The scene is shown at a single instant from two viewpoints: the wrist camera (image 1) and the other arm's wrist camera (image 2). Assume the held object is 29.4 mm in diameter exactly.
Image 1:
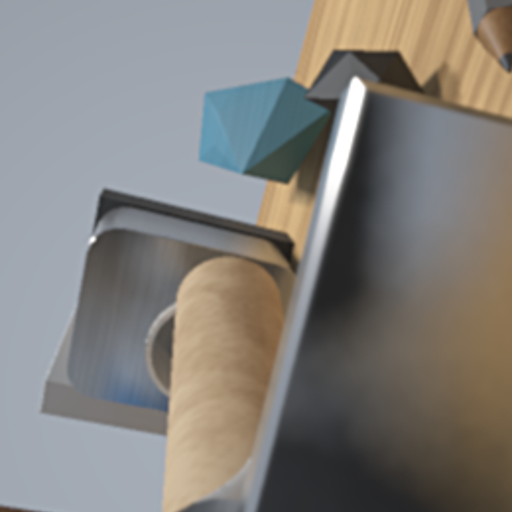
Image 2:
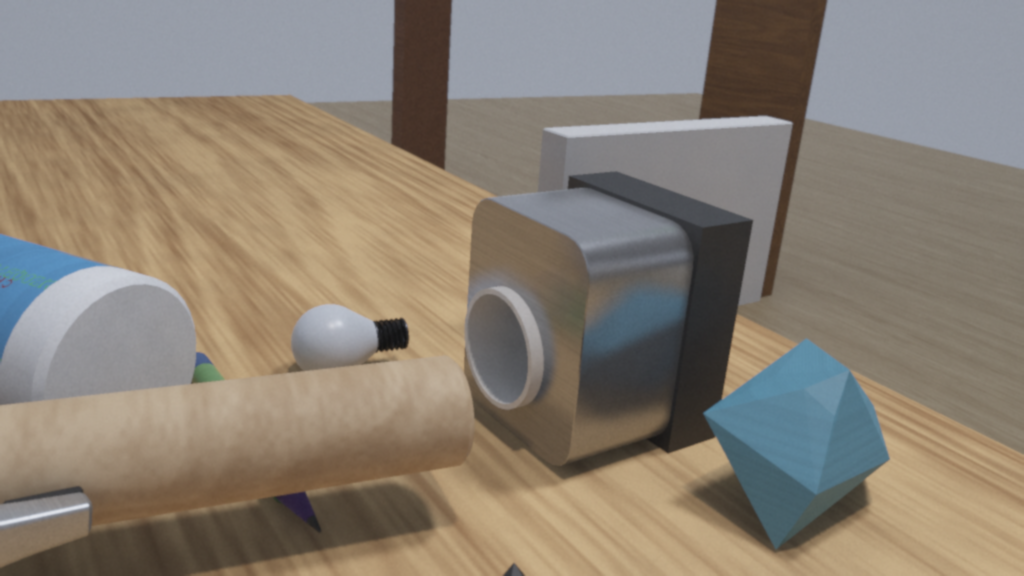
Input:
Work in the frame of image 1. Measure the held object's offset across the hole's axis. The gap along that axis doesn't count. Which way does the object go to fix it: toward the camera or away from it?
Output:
Away from the camera, 26.0 mm.

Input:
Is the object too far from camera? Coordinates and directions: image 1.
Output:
No

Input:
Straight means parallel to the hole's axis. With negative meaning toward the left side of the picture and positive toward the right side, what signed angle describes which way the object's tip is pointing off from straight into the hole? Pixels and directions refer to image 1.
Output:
+4°

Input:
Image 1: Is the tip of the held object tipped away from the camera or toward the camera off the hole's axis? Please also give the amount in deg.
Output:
toward, 11°

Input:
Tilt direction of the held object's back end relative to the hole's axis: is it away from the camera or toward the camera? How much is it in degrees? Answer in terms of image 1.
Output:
away, 11°

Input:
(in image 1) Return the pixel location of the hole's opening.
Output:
[202, 355]

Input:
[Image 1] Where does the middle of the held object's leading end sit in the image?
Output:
[228, 302]

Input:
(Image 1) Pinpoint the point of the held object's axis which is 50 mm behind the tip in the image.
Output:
[234, 402]

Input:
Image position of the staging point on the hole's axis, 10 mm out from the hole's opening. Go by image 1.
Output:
[203, 366]

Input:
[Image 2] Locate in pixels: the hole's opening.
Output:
[496, 349]

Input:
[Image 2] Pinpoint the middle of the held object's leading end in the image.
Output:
[457, 409]

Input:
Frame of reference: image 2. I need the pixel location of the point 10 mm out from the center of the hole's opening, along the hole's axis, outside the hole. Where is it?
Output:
[468, 354]

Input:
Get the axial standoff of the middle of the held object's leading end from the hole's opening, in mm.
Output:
30.4 mm

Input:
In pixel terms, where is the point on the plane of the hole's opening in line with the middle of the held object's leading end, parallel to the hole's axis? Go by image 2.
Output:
[549, 386]

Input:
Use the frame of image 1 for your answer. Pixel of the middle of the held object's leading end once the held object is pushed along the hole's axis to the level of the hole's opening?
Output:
[221, 275]

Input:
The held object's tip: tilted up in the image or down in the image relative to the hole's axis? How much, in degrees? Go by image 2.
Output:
down, 6°

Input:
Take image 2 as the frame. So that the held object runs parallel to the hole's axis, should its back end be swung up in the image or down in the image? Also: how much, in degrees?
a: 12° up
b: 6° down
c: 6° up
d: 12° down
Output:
b
